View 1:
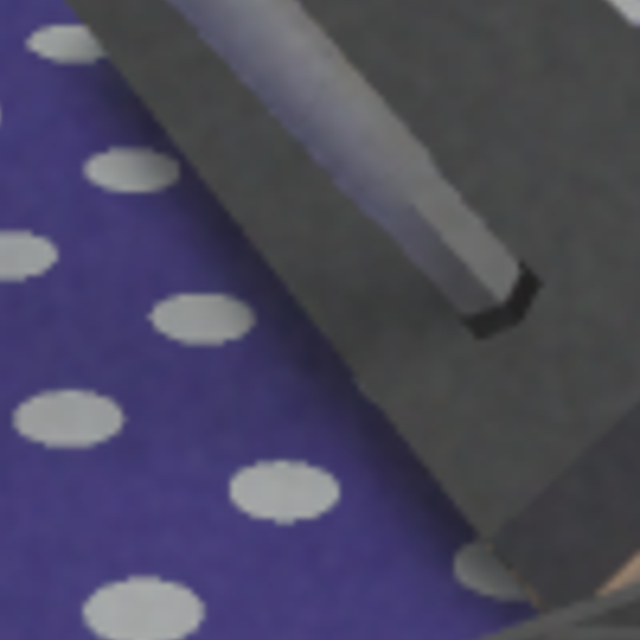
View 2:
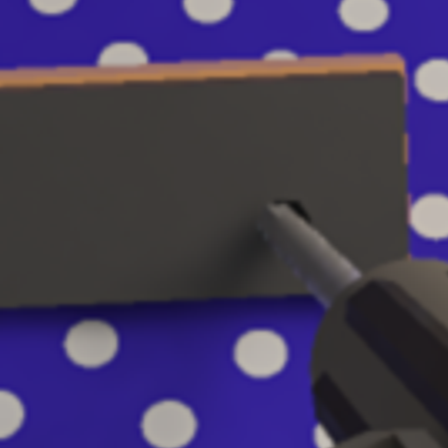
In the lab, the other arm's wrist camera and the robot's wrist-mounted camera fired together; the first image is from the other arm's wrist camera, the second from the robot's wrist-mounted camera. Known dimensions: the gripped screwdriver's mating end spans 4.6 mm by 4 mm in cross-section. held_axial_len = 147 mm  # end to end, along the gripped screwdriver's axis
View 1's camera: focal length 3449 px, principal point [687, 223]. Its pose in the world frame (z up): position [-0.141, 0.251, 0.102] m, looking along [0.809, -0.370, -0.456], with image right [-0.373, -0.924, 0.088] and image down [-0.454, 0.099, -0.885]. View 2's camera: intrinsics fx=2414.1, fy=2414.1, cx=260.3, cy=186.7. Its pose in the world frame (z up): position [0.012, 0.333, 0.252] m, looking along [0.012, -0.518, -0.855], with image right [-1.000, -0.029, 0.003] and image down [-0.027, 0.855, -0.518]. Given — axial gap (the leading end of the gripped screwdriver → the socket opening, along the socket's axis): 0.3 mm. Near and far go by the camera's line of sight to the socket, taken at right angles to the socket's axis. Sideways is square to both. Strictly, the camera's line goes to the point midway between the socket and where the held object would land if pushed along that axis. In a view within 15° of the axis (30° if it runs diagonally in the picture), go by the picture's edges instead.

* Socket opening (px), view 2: [287, 220]
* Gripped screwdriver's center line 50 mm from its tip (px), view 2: [349, 297]
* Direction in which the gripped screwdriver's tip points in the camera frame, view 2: [-0.13, -0.13, 0.98]

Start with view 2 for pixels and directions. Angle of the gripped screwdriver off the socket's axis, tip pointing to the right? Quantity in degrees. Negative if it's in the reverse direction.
-6
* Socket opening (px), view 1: [500, 300]
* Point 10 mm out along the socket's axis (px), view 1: [396, 191]
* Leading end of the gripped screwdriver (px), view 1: [486, 284]

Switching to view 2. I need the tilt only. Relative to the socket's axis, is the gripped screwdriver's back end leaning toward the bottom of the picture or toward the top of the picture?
Up

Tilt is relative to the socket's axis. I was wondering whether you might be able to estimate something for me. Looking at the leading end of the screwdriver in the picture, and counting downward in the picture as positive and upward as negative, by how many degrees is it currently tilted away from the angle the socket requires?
+2°
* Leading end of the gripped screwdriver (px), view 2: [275, 221]
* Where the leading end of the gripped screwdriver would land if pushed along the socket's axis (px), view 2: [275, 221]

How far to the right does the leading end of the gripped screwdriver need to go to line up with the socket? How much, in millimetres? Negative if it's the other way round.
1.4

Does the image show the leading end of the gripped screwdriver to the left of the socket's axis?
Yes
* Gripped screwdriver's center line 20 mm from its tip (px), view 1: [294, 68]
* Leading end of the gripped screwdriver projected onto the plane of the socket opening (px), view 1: [490, 288]
